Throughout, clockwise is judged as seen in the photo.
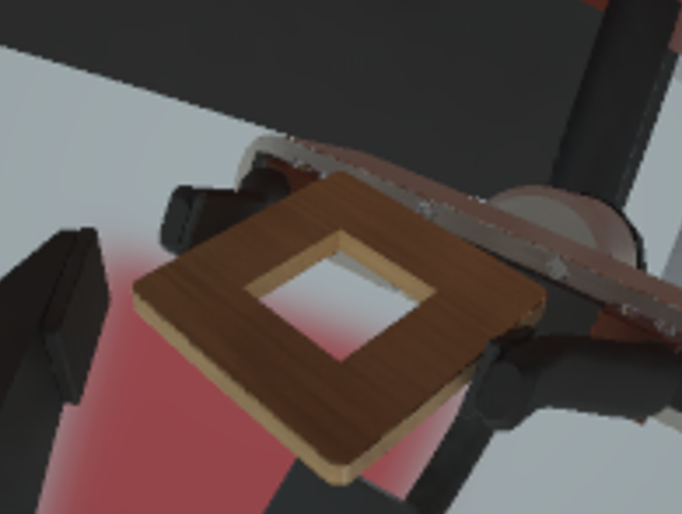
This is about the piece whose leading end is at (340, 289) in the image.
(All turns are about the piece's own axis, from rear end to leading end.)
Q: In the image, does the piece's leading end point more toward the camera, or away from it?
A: toward

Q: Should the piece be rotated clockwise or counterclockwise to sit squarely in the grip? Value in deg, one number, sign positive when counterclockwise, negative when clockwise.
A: 9.4

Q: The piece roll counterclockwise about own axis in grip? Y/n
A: no
